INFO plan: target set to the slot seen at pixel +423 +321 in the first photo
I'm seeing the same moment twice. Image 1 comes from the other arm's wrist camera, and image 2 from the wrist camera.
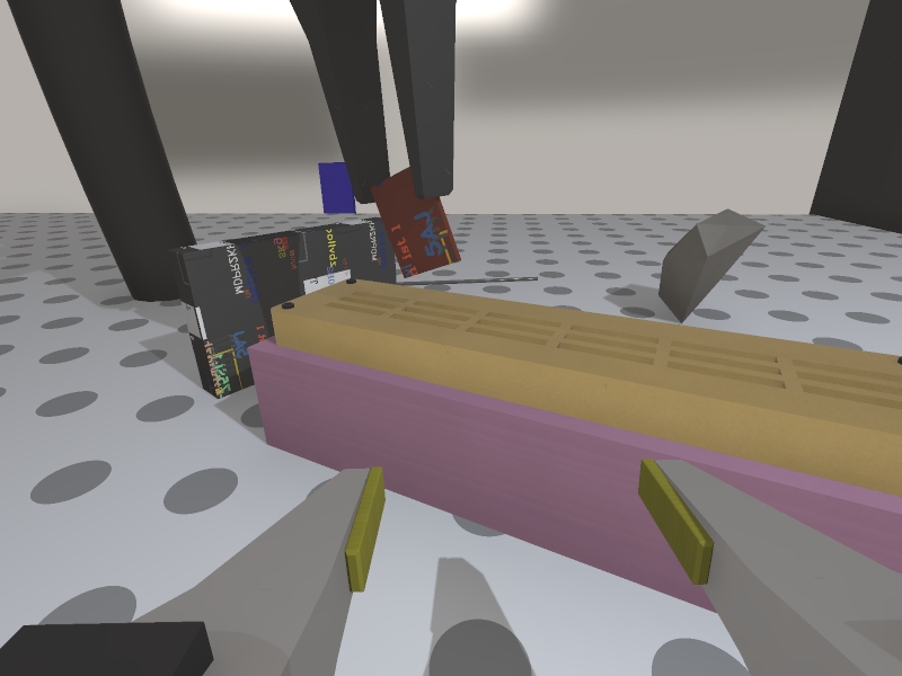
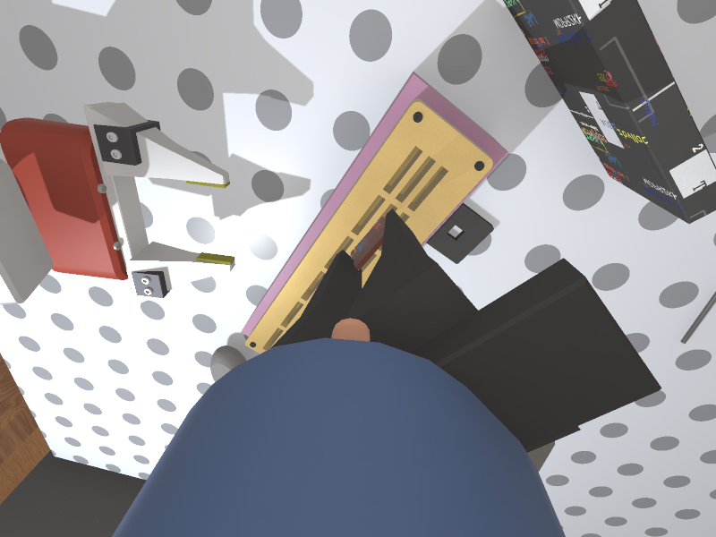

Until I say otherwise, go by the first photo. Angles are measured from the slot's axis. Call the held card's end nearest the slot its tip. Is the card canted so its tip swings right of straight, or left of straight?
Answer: Right

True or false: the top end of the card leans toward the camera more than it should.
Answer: False

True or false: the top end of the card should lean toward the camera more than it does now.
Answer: True

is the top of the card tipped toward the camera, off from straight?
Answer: no

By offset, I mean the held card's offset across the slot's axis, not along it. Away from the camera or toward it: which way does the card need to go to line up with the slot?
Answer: toward

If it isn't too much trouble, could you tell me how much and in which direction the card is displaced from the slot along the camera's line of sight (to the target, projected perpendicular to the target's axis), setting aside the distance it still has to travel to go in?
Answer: 2.0 mm away from the camera

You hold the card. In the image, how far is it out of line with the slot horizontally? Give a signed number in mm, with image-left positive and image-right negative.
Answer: -3.2 mm

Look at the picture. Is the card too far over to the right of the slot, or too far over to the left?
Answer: right
